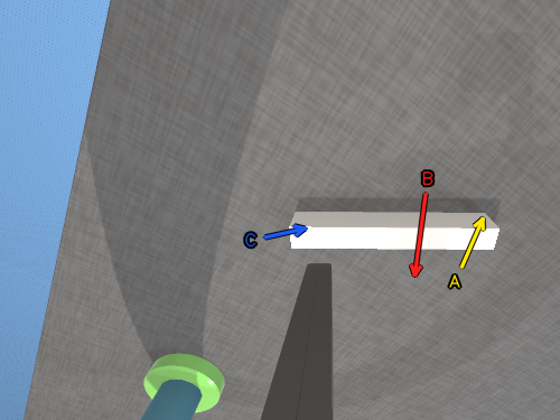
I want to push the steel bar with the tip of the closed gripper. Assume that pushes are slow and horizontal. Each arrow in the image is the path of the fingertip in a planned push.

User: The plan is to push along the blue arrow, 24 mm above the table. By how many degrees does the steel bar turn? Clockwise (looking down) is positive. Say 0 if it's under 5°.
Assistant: 0
